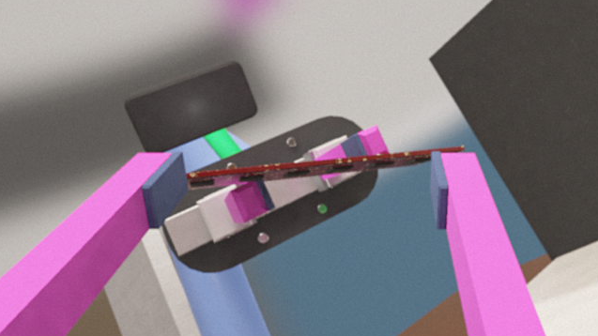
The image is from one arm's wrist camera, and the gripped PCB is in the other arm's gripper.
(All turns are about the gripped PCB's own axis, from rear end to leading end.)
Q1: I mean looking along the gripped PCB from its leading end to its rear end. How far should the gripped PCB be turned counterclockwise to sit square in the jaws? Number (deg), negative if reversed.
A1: +19

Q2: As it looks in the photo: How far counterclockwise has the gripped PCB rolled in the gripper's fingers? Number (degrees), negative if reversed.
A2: -19

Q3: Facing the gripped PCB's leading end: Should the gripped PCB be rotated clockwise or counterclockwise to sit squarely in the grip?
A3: counterclockwise
